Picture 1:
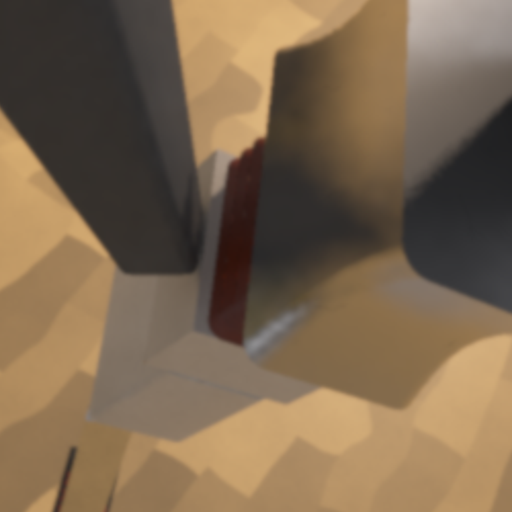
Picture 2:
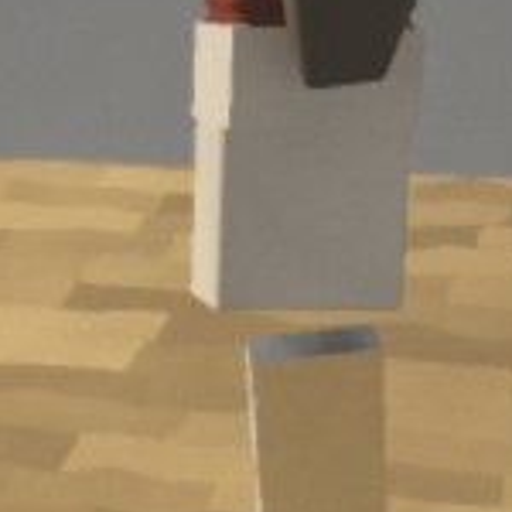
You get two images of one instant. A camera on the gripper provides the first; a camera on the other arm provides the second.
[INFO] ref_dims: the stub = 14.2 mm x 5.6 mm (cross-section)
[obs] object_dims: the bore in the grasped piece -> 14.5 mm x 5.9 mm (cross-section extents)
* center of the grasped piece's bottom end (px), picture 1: (148, 350)
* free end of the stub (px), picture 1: (122, 374)
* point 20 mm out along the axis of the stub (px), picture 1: (151, 281)
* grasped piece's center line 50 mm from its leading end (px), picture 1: (407, 176)
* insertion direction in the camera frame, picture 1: [-0.33, 0.59, 0.74]
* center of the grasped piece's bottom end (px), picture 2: (295, 301)
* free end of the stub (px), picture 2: (313, 343)
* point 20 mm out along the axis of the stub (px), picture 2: (305, 175)
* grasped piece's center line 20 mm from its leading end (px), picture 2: (303, 115)
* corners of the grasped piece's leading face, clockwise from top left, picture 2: (190, 293), (370, 292), (404, 310), (214, 311)
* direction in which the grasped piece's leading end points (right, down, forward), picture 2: [-0.02, 0.98, 0.20]
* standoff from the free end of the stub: 4 mm
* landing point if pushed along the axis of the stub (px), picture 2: (297, 335)
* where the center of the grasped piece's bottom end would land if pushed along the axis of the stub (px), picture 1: (142, 368)
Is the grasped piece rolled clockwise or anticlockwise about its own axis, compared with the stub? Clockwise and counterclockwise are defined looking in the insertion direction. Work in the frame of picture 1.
anticlockwise
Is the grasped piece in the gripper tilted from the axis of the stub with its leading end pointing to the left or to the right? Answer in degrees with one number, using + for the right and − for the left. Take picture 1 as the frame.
-19
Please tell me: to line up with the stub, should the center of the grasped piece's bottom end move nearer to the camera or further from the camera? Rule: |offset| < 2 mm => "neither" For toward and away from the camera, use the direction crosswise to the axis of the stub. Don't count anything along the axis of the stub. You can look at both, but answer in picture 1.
neither
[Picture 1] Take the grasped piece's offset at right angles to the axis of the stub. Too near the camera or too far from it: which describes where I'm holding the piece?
Too far from it.
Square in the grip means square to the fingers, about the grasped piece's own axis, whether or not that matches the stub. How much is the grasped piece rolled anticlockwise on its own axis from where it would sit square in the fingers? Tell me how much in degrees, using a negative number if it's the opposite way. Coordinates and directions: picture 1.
-3
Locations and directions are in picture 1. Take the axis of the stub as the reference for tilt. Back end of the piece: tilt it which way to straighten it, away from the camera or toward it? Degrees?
Away from the camera, 7°
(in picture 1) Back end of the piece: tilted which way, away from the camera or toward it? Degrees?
Toward the camera, 7°
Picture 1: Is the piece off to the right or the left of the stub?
It's off to the right.
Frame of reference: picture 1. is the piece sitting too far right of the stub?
yes
